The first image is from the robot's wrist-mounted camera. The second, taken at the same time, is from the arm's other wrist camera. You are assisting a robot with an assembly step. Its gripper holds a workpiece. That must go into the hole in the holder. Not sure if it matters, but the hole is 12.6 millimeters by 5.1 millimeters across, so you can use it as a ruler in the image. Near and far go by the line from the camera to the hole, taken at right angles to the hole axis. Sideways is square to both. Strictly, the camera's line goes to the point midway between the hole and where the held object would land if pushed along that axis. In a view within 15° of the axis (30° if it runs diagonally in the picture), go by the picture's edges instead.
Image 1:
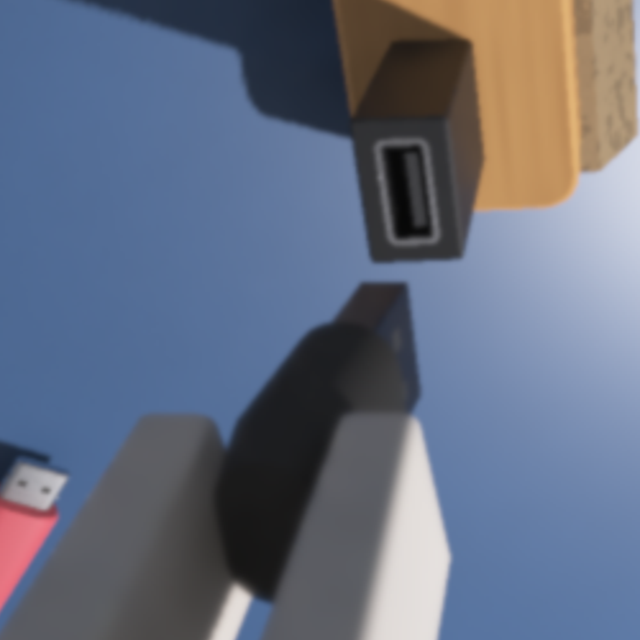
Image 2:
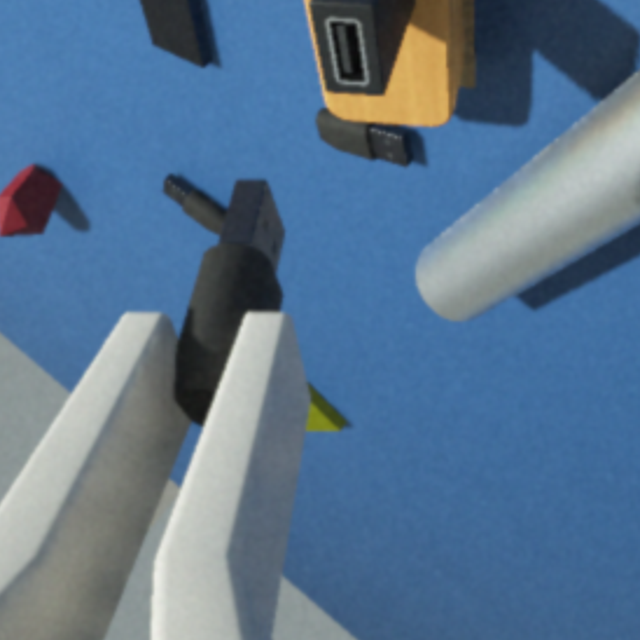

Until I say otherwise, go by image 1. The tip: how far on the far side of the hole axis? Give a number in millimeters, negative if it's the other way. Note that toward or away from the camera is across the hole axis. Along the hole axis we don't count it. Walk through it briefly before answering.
Image 1: tip at (391, 339), hole at (407, 192)
Image 2: tip at (261, 206), hole at (347, 52)
Let g be the gap along the axis, d the offset away from image 1's camera, and s the offset to the right in image 1
s ≈ 3.0 mm
In image 1 it looks 13.5 mm out along the axis: 0.41 g + 0.91 d - 0.02 s = 13.5
In image 2 it looks 25.3 mm out along the axis: 0.61 g - 0.79 d + 0.05 s = 25.3
Solving: g = 38.2 mm, d = -2.3 mm
So: -2.3

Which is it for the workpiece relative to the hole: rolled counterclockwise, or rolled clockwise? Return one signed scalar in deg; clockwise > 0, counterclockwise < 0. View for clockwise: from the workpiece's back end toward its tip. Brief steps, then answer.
Across its tip, its midline runs from (368, 339) to (415, 339)
Matched to the hole, that would run from (368, 339) to (415, 339)
So it's rolled about 0°
So: 0

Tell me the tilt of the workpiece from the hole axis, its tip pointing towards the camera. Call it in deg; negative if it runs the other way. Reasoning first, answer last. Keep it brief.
If it were straight, the workpiece would be seen about 31° from end-on
It's seen about 30° from end-on
Its back end leans 31 - 30 = 1° towards the camera, so its tip points away from the camera
So: -1

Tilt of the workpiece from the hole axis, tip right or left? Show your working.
Tip at (391, 339)
30 mm back along its center line: (279, 520)
If it were straight, that would be at (331, 545)
The difference has a component of 57.5 px left
At about 14.53 px/mm, that's 57.5 / 14.53 = 4.0 mm
Its back end leans asin(4.0 / 30) = 8° that way, so its tip points right
So: right
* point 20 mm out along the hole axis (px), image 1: (382, 265)
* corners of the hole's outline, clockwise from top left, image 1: (379, 144), (422, 143), (435, 238), (393, 240)
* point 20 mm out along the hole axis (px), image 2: (318, 123)
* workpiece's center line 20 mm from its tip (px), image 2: (232, 324)
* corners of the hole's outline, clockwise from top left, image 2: (328, 20), (357, 22), (366, 82), (339, 80)
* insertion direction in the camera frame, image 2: [0.11, -0.74, 0.66]
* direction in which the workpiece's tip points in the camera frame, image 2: [0.00, -0.79, 0.61]
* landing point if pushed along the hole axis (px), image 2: (328, 56)
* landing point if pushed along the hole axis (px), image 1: (437, 183)

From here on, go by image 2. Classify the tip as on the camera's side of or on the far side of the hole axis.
far side

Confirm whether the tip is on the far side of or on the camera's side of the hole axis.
far side

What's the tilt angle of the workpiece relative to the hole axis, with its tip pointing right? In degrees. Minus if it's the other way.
-8
